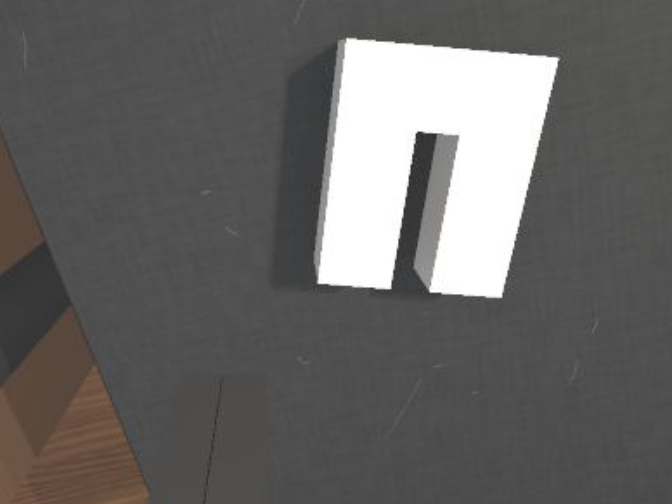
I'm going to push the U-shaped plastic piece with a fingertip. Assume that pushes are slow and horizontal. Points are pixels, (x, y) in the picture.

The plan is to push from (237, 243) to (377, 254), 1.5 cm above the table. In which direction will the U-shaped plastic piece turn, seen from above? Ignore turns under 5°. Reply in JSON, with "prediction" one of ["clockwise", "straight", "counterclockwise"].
{"prediction": "counterclockwise"}
